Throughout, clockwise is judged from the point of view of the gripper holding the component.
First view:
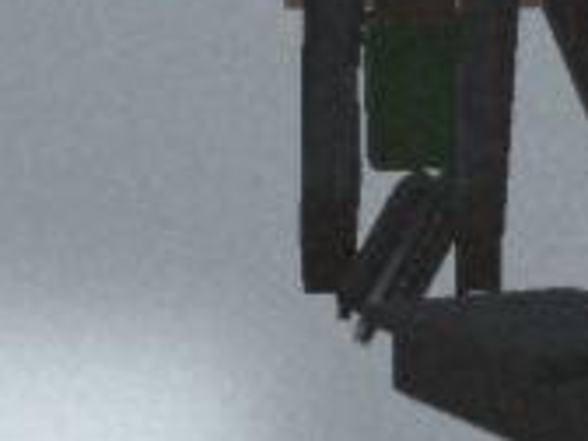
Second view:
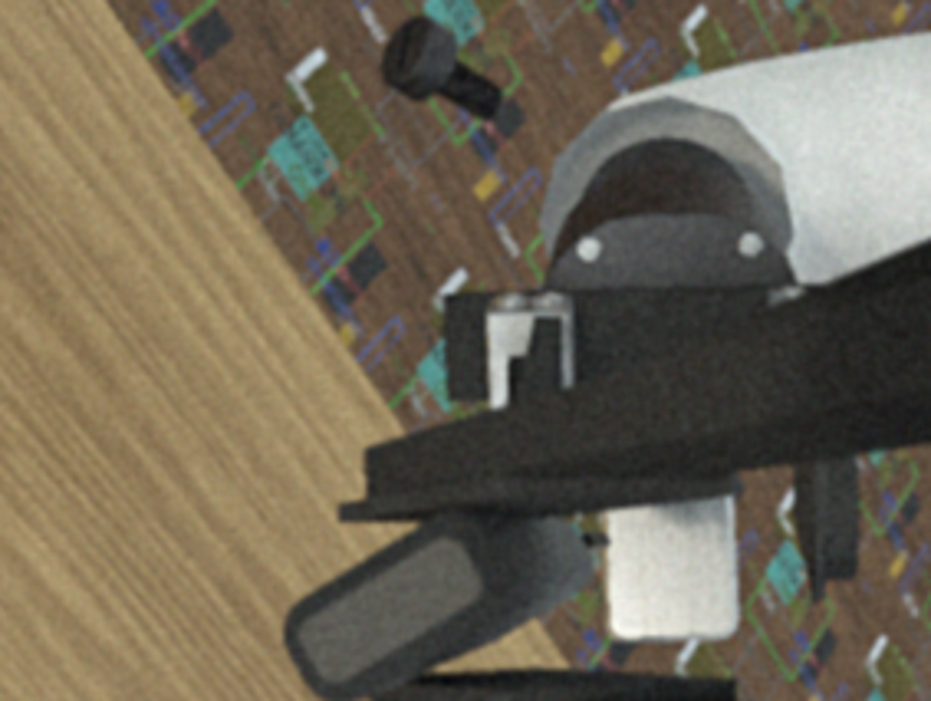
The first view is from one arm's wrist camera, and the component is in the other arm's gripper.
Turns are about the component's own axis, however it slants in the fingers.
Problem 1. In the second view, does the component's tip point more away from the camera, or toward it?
away

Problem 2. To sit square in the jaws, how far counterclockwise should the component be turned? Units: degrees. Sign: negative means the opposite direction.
-29.2
